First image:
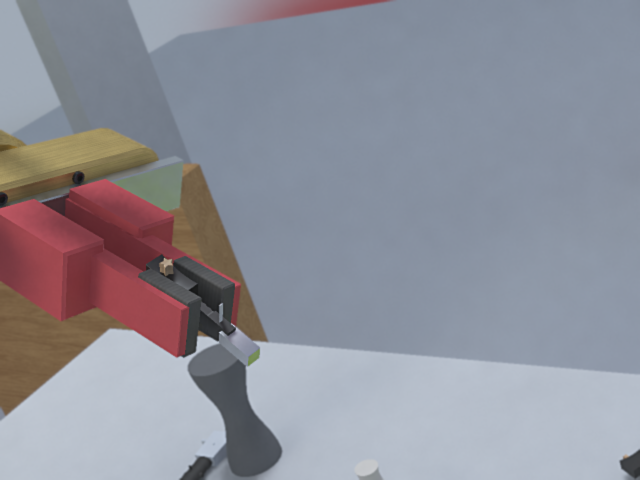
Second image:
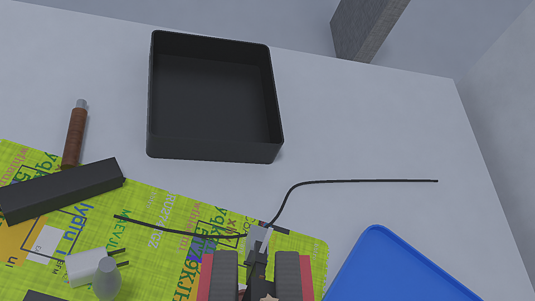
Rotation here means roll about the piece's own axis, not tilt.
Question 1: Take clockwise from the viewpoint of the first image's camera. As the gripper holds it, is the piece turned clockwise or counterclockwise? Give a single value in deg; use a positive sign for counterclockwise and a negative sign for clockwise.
+17

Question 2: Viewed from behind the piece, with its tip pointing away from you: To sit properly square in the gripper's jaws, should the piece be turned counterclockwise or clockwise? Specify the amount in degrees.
counterclockwise, 17°

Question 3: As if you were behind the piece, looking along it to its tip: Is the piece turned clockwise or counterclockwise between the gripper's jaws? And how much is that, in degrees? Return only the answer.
clockwise, 17°

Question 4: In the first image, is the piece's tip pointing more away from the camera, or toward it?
toward
